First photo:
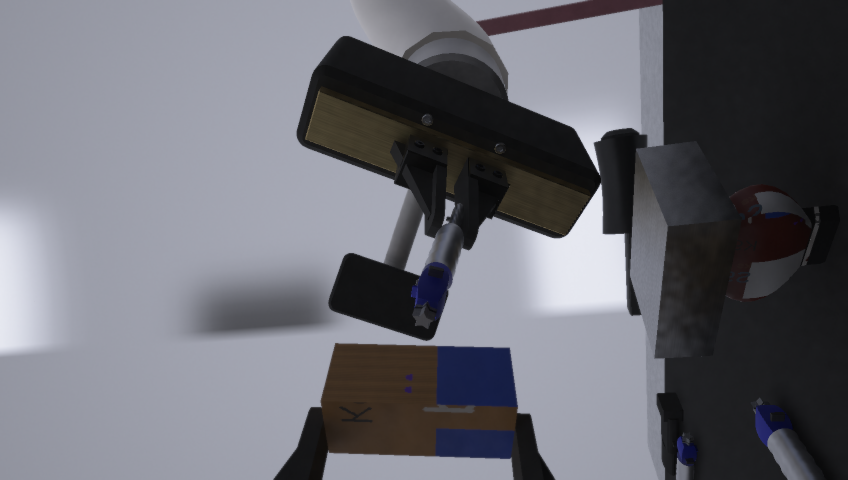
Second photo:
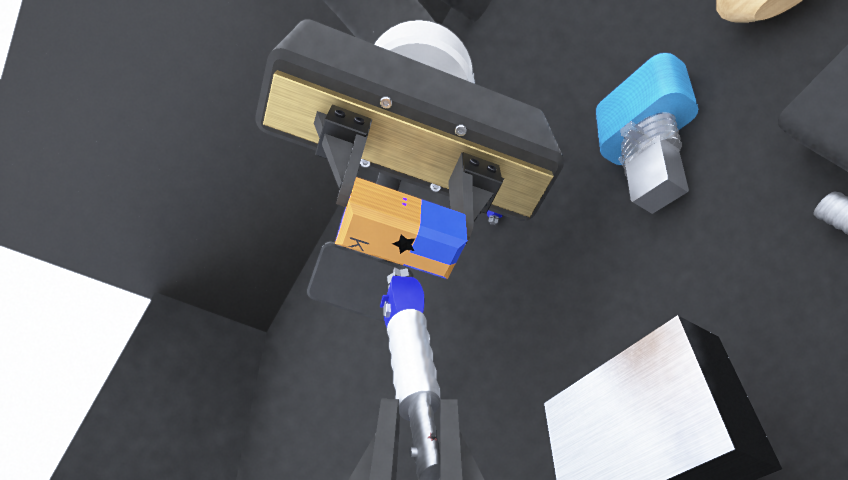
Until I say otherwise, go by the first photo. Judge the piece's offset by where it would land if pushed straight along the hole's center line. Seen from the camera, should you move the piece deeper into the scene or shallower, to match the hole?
Shallower
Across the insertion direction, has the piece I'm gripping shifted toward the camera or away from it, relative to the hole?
It has shifted away from the camera.
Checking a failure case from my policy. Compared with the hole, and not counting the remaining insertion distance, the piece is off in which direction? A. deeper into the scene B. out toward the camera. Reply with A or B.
A
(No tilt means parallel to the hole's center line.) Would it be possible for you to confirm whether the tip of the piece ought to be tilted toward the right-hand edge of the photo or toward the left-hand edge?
It ought to be tilted toward the right-hand edge.
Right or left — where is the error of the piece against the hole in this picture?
Left
